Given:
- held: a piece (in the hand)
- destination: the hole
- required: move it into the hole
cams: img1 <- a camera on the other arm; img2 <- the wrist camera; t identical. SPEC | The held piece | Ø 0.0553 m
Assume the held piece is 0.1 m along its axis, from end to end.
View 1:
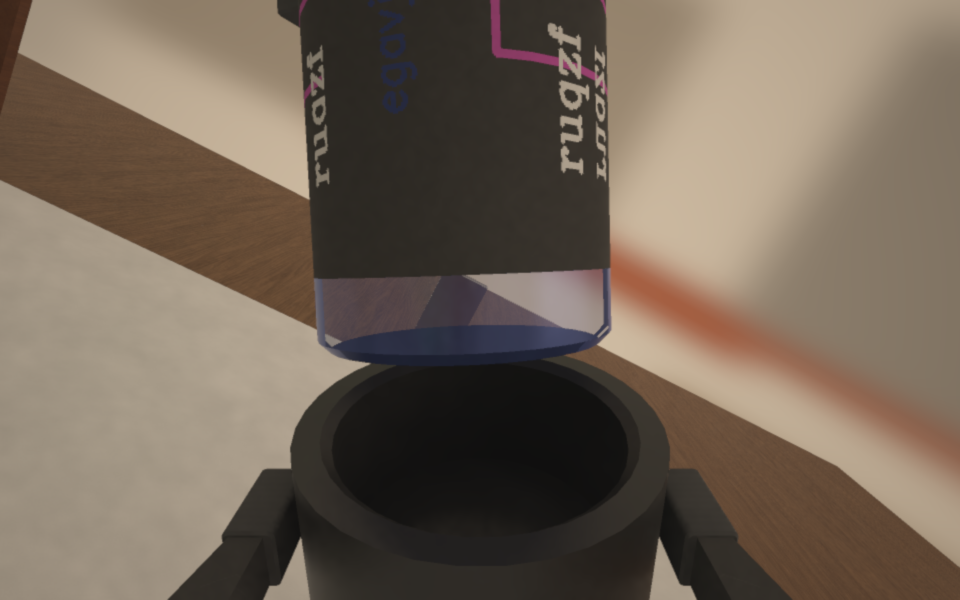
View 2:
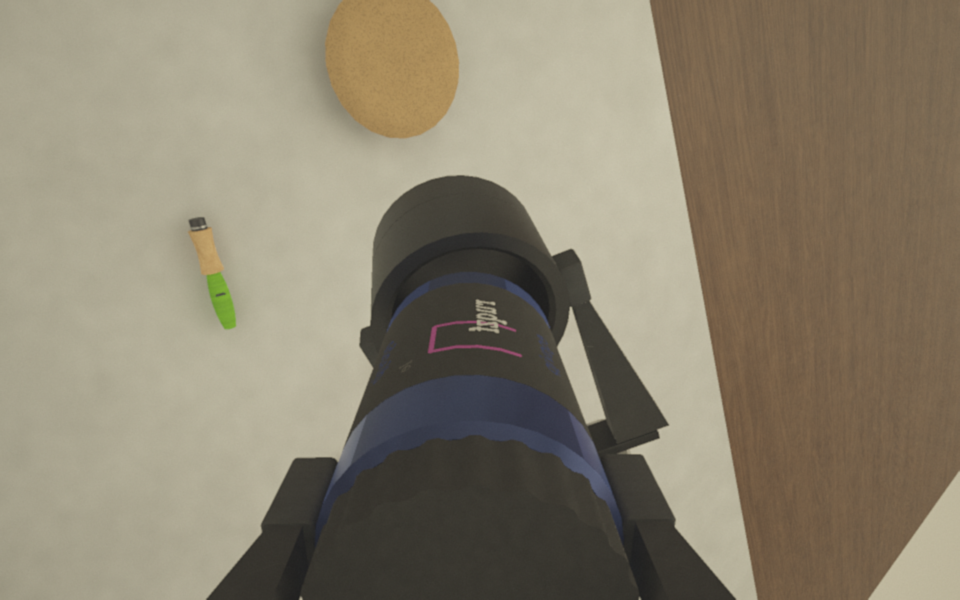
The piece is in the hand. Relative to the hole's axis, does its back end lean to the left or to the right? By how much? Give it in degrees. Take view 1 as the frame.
Left, 1.9°
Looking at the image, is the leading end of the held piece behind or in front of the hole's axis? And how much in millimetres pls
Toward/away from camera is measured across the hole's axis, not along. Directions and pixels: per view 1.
Behind, 2.4 mm
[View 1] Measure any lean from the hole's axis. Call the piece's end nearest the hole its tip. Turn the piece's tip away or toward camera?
away
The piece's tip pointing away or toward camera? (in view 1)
toward
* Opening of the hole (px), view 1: (480, 419)
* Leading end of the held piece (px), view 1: (465, 340)
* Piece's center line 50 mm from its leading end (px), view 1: (456, 78)
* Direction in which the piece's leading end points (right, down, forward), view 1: [0.03, 1.00, 0.07]
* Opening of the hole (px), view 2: (472, 322)
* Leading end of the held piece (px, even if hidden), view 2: (469, 349)
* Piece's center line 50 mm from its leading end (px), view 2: (469, 436)
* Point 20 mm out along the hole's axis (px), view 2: (481, 358)
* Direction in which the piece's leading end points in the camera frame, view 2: [-0.02, -0.34, 0.94]
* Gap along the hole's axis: 16.3 mm
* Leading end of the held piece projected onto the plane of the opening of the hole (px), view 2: (463, 320)
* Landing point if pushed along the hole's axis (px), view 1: (466, 412)
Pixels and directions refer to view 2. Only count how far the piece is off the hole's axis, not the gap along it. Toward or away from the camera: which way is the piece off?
Toward the camera
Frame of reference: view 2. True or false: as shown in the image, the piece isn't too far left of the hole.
False
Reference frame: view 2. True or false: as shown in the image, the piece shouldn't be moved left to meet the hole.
True
